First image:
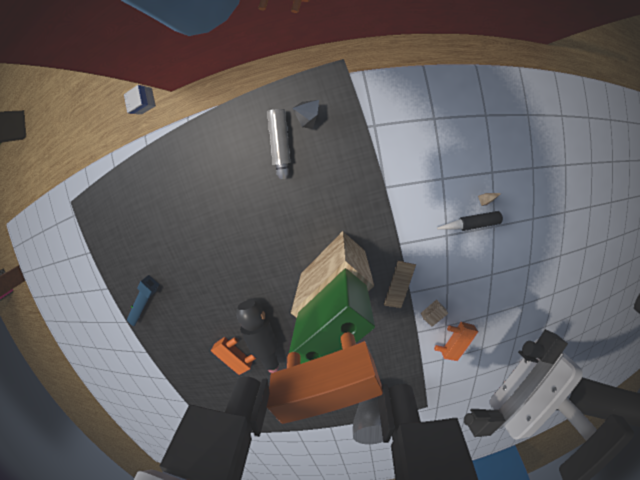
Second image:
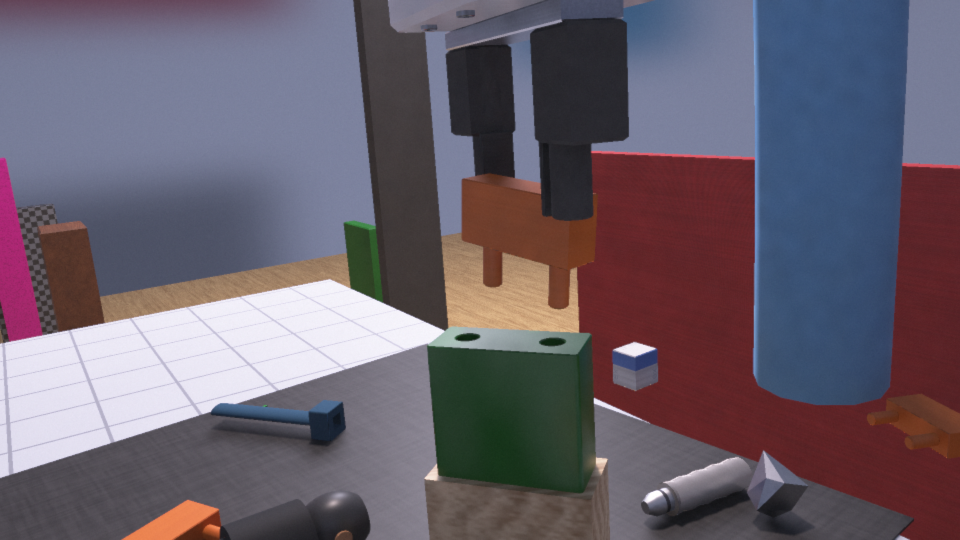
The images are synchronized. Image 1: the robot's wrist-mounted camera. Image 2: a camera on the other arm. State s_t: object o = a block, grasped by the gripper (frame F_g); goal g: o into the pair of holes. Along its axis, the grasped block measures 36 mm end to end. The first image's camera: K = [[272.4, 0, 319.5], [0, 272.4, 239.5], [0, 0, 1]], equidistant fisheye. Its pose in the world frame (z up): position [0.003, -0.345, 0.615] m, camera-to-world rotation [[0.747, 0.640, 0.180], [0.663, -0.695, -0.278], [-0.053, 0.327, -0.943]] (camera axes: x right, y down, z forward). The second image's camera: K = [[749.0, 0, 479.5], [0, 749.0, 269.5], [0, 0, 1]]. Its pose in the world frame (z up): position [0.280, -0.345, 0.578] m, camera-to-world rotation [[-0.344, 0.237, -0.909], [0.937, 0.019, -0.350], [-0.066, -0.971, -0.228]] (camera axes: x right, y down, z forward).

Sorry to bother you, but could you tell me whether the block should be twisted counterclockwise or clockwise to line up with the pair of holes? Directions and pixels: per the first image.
Counterclockwise

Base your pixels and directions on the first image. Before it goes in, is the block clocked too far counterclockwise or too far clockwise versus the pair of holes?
clockwise

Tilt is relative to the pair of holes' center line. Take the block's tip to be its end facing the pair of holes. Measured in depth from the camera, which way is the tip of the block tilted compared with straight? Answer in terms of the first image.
Away from the camera

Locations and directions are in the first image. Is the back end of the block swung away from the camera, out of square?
No

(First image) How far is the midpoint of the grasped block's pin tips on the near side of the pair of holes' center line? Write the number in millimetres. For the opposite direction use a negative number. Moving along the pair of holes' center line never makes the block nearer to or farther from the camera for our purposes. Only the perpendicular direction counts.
8

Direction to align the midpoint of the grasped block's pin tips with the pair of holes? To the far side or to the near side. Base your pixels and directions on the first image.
Far side

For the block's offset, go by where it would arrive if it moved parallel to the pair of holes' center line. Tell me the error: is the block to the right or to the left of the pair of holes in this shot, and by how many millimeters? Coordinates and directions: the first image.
To the left, 5 millimeters

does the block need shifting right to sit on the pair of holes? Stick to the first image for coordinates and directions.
yes

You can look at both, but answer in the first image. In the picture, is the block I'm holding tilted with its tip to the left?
Yes

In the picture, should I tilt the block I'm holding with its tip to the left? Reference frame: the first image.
No

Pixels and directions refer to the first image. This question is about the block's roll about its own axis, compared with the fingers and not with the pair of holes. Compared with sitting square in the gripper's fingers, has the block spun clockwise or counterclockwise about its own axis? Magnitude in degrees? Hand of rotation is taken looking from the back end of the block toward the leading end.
Counterclockwise, 25 degrees
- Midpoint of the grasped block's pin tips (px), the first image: (320, 347)
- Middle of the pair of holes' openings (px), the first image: (329, 343)
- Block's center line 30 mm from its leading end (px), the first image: (324, 393)
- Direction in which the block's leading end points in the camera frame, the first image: [-0.05, -0.30, 0.95]
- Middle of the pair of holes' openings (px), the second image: (509, 339)
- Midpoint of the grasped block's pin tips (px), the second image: (524, 295)
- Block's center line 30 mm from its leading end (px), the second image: (526, 203)
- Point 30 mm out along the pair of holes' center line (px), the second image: (503, 246)
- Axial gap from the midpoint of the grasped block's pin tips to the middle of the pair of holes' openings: 12 mm
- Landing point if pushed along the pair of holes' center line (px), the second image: (526, 331)
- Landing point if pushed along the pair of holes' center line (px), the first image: (321, 331)

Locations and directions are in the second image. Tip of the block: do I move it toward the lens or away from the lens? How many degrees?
Toward the lens, 5°

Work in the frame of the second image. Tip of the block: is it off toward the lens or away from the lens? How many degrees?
Away from the lens, 5°
